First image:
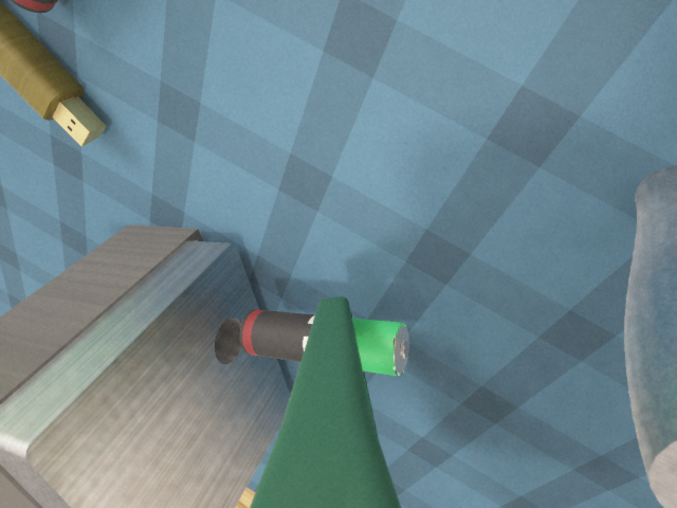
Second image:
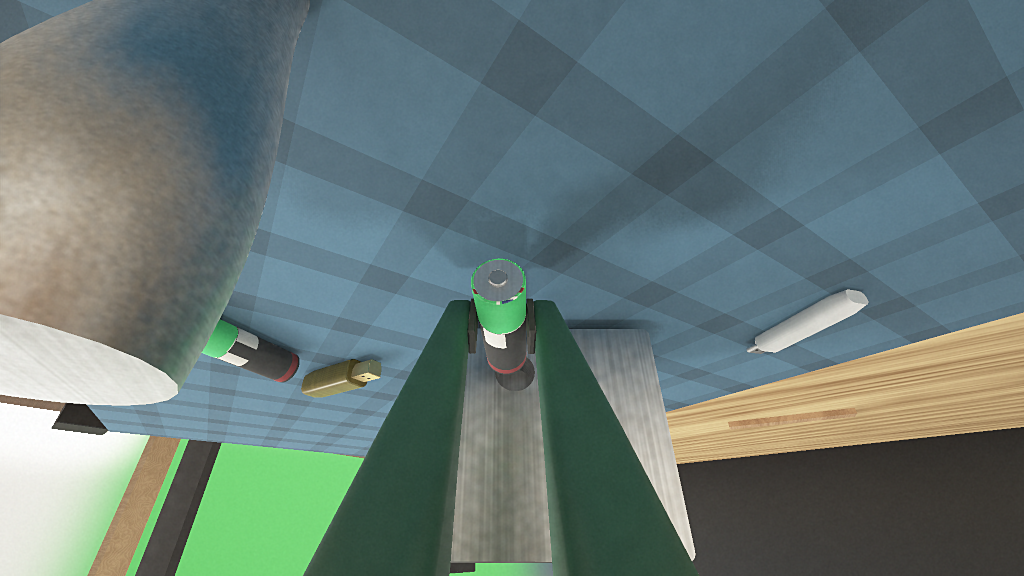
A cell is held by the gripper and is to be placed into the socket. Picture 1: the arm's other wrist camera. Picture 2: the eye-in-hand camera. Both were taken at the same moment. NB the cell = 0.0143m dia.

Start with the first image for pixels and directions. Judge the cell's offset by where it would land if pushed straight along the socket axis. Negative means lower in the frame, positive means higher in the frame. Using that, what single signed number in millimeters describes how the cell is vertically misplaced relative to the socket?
+4.1 mm

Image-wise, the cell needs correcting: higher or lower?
Lower

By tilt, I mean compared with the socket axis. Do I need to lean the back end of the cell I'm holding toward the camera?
No.

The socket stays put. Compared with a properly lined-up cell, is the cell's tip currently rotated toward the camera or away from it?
The tip is rotated 2° away from the camera.

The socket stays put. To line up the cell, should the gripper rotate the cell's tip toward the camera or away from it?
Rotate the tip 2° toward the camera.

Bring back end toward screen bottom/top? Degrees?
Toward screen bottom, 2°

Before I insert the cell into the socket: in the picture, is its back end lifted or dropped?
Lifted
